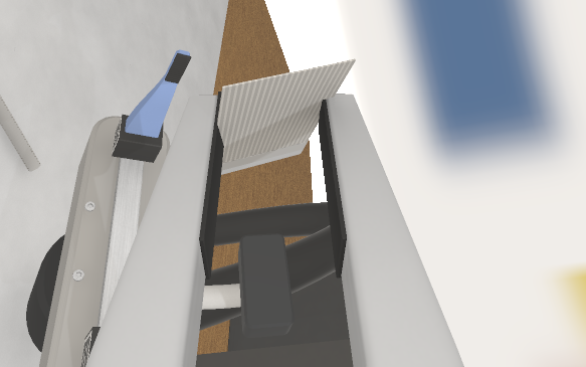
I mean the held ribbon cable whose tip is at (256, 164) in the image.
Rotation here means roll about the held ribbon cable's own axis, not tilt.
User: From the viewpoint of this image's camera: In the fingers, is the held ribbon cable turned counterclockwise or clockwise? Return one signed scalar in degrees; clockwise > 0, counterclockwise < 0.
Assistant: -18
